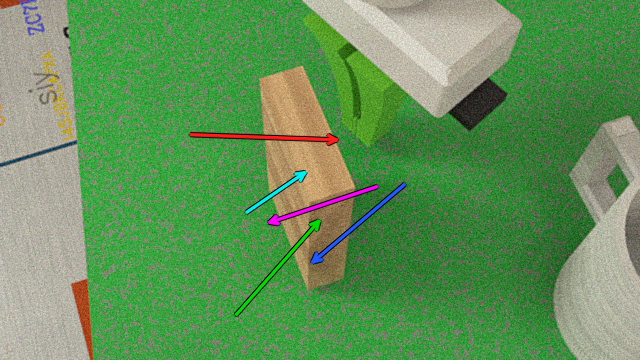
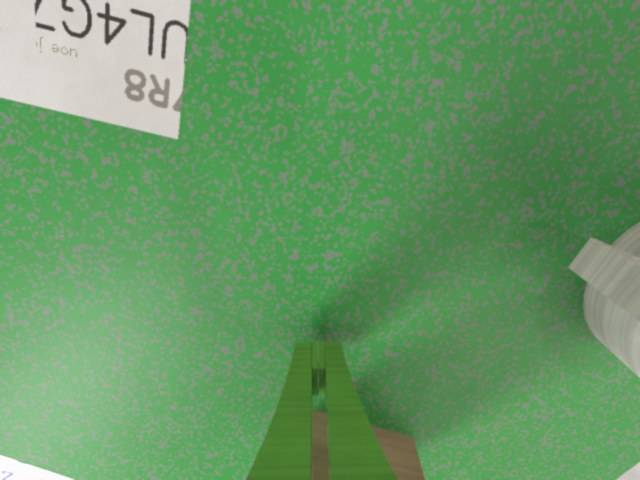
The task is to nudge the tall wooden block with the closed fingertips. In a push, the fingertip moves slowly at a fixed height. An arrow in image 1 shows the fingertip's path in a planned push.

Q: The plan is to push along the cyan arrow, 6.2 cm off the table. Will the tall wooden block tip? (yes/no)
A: yes
